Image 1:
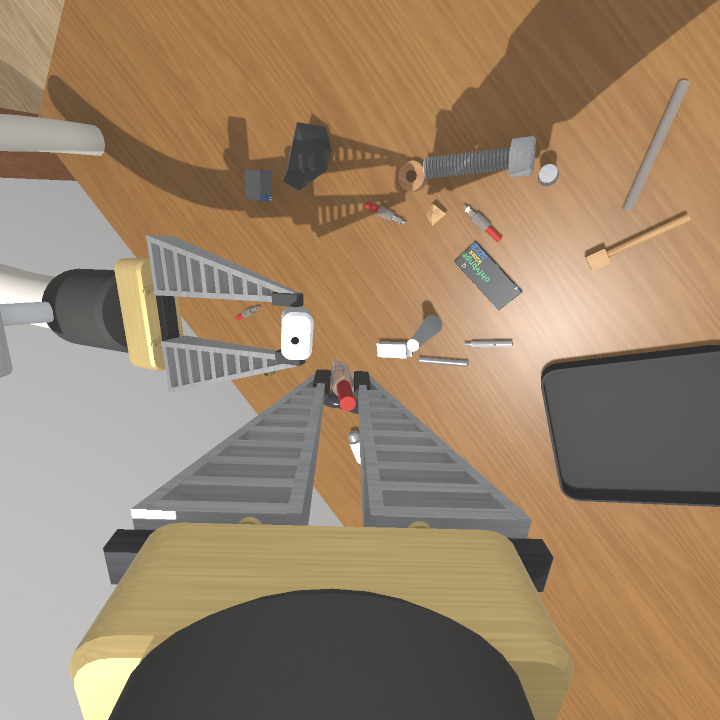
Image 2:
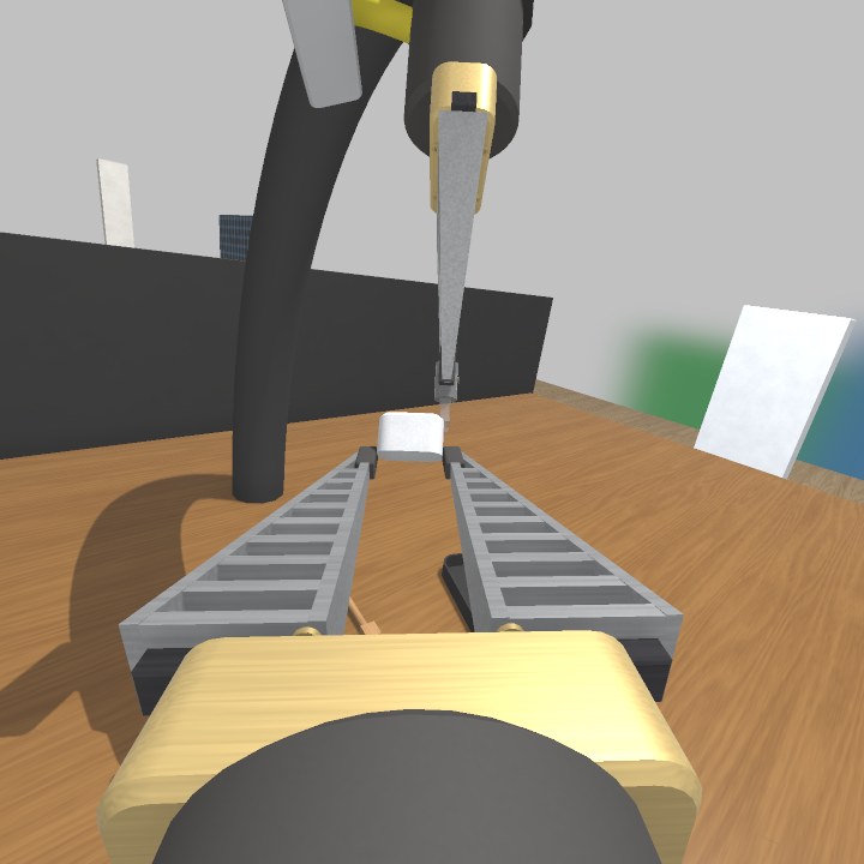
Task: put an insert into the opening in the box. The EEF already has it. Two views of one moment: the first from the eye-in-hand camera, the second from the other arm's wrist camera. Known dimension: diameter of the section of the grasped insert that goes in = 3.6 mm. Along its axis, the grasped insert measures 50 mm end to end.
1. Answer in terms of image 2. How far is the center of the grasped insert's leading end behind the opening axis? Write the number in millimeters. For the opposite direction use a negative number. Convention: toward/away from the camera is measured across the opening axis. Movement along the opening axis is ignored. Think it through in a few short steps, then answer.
Image 2: tip at [443, 432], opening at [416, 417]
Image 1: tip at [337, 362], opening at [295, 340]
Let g be the gap along the axis, d the offset away from image 2's camera, and s the offset to the right in image 2
s ≈ 11.8 mm
In image 2 it looks -6.1 mm out along the axis: 0.94 g - 0.33 d + 0.01 s = -6.1
In image 1 it looks 19.7 mm across the axis (right is positive): 0.99 d - 0.16 s = 19.7
Solving: g = 1.0 mm, d = 21.8 mm
Answer: 21.8
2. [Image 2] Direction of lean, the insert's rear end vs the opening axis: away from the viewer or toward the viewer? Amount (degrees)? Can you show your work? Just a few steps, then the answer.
Tip at [443, 432]
20 mm back along its center line: [445, 390]
If it were straight, that would be at [445, 391]
The difference has a component of 1.2 px toward the viewer
At about 0.86 px/mm, that's 1.2 / 0.86 = 1.4 mm
Its rear end leans asin(1.4 / 20) = 4° that way, so its tip points away from the viewer
Answer: 4° toward
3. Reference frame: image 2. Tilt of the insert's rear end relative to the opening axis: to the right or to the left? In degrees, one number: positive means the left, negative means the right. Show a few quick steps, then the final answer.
Tip at [443, 432]
20 mm back along its center line: [445, 390]
If it were straight, that would be at [445, 391]
The difference has a component of 0.1 px to the right
At about 2.17 px/mm, that's 0.1 / 2.17 = 0.0 mm
Its rear end leans asin(0.0 / 20) = 0° that way
Answer: 0
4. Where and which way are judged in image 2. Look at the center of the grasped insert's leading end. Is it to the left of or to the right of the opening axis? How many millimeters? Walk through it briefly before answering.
Tip at [443, 432], opening at [416, 417]
Gap along the axis ≈ 1.2 mm
Pushed straight in, it lands at [443, 435]
Its miss has a component of 27.9 px to the right
Scale that way ≈ 2.36 px/mm
Offset = 27.9 / 2.36 = 11.8 mm
Answer: 11.8 mm right
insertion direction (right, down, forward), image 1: [-0.21, -0.33, 0.92]
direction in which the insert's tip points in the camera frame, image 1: [-0.14, -0.33, 0.93]
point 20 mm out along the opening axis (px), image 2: [419, 371]
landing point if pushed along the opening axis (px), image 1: [336, 361]
